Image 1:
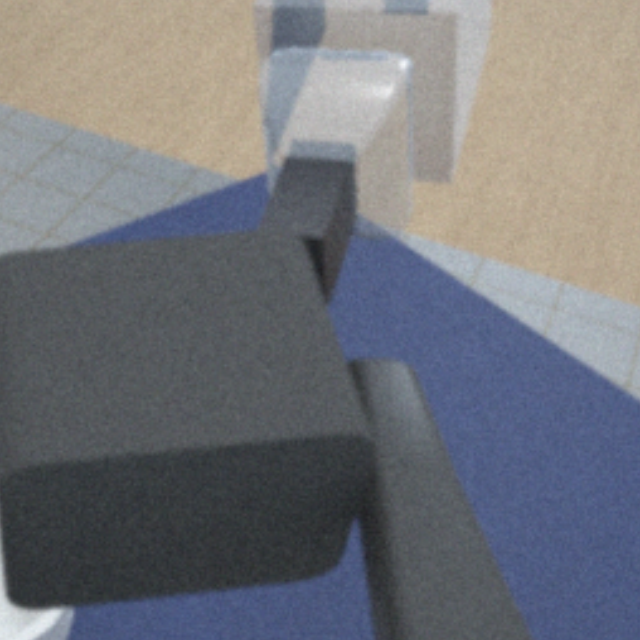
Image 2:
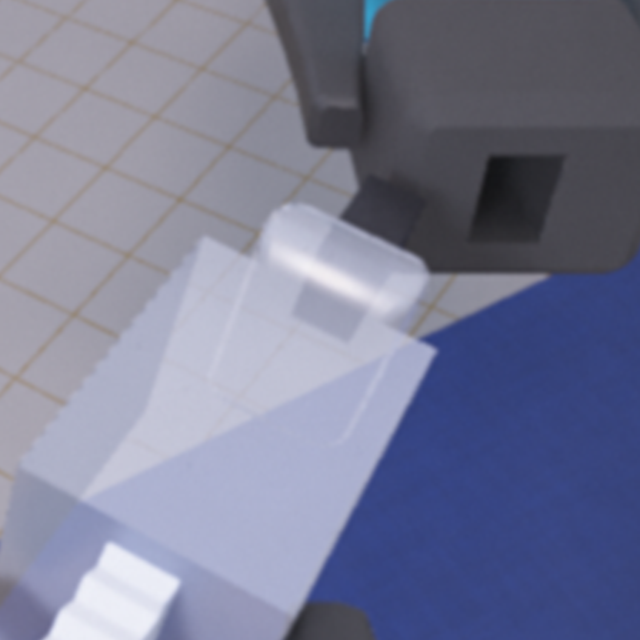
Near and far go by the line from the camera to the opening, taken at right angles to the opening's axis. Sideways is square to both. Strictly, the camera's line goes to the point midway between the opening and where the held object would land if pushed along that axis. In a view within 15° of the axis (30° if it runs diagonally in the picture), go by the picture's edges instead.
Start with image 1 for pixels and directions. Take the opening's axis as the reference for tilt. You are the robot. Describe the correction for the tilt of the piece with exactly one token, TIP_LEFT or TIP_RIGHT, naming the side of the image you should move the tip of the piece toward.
TIP_RIGHT

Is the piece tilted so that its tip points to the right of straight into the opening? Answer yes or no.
no

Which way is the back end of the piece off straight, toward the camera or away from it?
Away from the camera, by 8°.

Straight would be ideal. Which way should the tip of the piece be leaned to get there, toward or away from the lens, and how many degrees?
Away from the lens, 8°

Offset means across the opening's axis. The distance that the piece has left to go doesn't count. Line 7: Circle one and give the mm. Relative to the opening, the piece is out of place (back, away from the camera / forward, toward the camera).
Back, away from the camera, 4.0 mm

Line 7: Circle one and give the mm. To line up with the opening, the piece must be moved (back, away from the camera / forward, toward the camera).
Forward, toward the camera, 4.0 mm

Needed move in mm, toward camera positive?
4.0 mm

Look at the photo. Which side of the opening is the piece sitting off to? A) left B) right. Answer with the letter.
B
